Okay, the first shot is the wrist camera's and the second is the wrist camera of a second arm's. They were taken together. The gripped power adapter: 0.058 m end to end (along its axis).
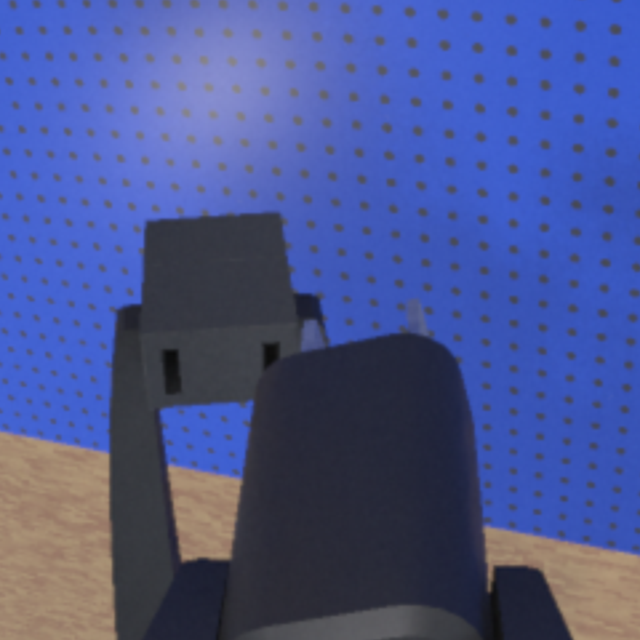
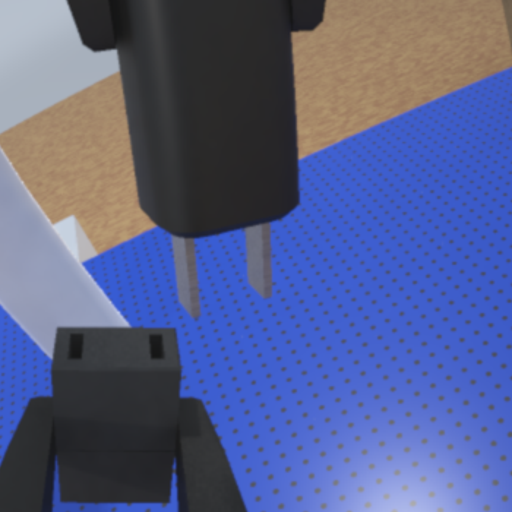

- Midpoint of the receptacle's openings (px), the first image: (221, 368)
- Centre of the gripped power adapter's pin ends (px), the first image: (367, 329)
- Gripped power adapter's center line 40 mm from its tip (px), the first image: (362, 558)
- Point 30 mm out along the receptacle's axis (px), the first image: (232, 531)
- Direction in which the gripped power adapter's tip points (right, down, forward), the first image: [0.01, -0.64, 0.77]
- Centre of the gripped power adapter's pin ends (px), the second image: (225, 300)
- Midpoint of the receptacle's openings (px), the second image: (116, 346)
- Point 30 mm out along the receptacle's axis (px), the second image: (117, 161)
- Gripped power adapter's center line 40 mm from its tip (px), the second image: (204, 54)
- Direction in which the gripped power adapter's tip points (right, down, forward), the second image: [0.14, 0.84, 0.53]
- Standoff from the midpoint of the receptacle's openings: 4.2 mm
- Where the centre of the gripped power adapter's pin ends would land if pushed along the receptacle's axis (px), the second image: (223, 321)
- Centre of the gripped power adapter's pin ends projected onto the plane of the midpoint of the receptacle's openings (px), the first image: (363, 311)
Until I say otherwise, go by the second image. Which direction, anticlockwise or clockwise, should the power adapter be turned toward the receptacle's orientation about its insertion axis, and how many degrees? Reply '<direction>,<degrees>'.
clockwise,15
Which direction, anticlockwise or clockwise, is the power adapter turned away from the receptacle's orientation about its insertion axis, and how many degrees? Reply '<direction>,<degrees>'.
anticlockwise,15
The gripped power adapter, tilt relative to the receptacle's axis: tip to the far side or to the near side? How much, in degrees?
0°
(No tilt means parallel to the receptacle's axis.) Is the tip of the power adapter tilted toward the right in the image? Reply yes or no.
yes
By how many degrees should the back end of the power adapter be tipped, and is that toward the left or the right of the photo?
9°, toward the right.
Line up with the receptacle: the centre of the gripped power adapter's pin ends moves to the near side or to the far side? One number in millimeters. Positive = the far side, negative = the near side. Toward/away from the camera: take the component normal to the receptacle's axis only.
-9.2
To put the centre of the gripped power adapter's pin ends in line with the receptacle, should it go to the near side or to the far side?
Near side
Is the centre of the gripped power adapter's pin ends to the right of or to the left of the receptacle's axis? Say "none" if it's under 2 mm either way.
Right
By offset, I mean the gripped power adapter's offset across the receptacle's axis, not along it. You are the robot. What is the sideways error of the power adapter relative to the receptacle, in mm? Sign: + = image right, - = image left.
+17.1 mm
